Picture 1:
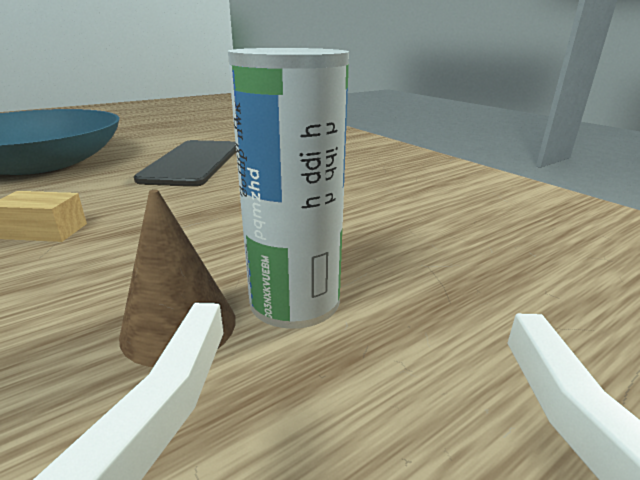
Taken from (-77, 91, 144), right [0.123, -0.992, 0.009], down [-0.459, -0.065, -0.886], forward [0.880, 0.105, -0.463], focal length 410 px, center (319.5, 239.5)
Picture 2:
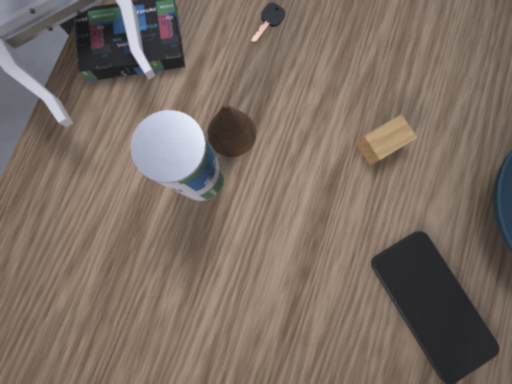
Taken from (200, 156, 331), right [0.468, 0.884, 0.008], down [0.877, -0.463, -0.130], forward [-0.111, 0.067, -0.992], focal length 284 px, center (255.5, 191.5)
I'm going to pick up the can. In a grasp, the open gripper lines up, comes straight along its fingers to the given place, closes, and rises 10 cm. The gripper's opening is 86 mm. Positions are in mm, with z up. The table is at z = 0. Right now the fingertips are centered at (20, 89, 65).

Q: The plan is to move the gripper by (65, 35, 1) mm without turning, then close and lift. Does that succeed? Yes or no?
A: No

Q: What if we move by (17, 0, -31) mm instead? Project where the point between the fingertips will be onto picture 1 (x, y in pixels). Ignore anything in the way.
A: (360, 362)

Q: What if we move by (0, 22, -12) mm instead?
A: (293, 347)

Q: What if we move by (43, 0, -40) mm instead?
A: (361, 334)

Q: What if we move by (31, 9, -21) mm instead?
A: (341, 314)

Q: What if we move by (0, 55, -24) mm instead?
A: (197, 365)

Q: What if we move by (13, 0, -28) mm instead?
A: (361, 362)

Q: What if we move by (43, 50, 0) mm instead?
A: (242, 245)

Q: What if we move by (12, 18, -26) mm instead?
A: (311, 355)
